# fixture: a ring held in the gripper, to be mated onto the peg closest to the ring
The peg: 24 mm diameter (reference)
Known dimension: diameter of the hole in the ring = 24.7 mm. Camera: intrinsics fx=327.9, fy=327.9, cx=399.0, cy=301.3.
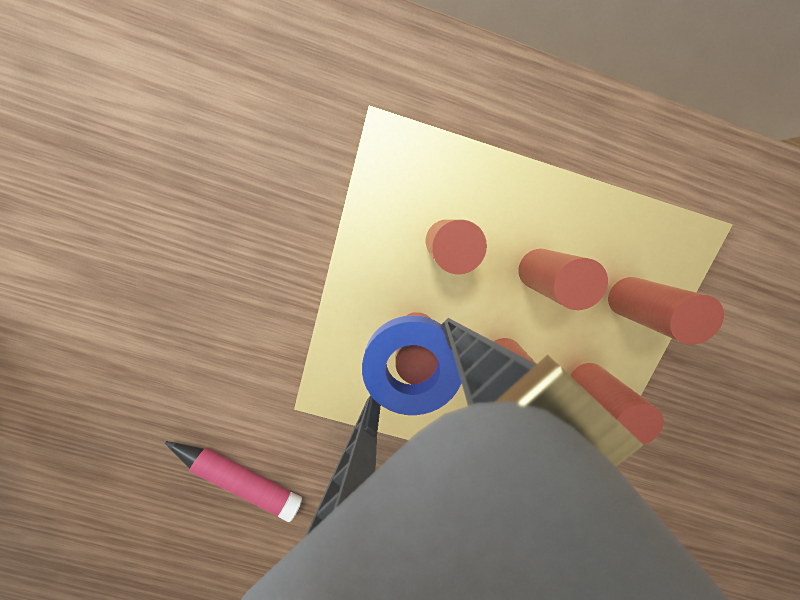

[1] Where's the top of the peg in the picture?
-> [420, 363]
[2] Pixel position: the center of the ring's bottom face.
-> [412, 361]
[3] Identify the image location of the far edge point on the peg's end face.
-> [421, 385]
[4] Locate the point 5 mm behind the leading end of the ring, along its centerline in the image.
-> [412, 365]
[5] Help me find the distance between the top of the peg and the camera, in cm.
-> 16.2 cm
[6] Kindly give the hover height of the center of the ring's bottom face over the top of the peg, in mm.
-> 0.5
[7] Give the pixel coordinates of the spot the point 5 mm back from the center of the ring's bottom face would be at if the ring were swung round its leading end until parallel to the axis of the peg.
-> [412, 365]
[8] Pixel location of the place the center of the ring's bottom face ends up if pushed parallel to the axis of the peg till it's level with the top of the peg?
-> [412, 360]
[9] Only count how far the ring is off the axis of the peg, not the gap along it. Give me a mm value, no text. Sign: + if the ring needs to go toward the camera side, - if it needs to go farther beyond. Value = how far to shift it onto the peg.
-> -1.7
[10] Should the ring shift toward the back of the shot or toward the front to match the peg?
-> Toward the back
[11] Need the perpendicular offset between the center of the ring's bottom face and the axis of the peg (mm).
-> 4.1
